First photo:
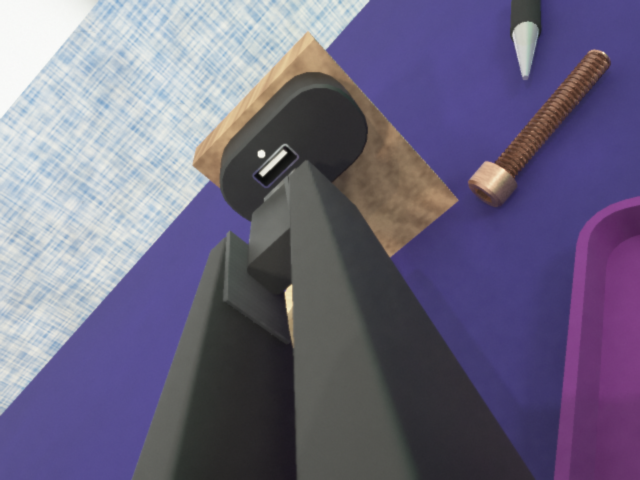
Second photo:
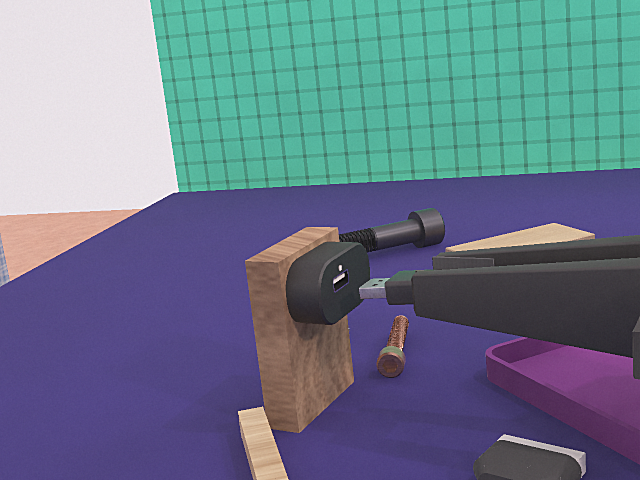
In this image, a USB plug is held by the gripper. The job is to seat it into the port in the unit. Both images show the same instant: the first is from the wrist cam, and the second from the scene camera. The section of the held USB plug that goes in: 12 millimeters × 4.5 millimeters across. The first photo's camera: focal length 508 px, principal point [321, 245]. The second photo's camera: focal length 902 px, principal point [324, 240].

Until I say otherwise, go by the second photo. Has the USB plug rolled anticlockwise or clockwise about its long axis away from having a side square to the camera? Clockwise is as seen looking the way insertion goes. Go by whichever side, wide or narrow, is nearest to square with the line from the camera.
Anticlockwise
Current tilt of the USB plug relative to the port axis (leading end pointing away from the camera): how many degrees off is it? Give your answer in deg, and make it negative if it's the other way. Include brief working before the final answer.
If it were straight, the USB plug would be seen about 65° from end-on
It's seen about 63° from end-on
Its back end leans 65 - 63 = 2° nearer to the camera, so its leading end points further from the camera
So: 2
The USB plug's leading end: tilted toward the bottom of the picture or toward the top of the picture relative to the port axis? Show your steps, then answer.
Leading end at [365, 288]
10 mm back along its center line: [388, 288]
If it were straight, that would be at [389, 290]
The difference has a component of 2.2 px toward the top of the picture
At about 2.6 px/mm, that's 2.2 / 2.6 = 0.8 mm
Its back end leans asin(0.8 / 10) = 5° that way, so its leading end points toward the bottom of the picture
So: Down
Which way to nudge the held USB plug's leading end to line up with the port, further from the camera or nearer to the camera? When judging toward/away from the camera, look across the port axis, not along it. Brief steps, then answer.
The second photo: leading end at [365, 288], port at [341, 280]
The first photo: leading end at [285, 188], port at [275, 166]
Let g be the gap along the axis, d the offset away from the second photo's camera, and s the offset downward in the second photo
s ≈ 2.6 mm
In the second photo it looks 9.8 mm out along the axis: 0.89 g + 0.45 d = 9.8
In the first photo it looks 1.8 mm across the axis (right is positive): 0.95 d + 0.31 s = 1.8
Solving: g = 10.5 mm, d = 1.0 mm
So: Nearer
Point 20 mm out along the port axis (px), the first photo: [280, 197]
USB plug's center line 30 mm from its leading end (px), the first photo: [287, 240]
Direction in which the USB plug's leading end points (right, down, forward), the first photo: [-0.07, -0.46, 0.88]
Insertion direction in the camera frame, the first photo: [-0.14, -0.51, 0.85]
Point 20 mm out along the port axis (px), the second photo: [387, 283]
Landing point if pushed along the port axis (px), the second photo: [341, 287]
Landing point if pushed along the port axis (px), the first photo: [283, 172]
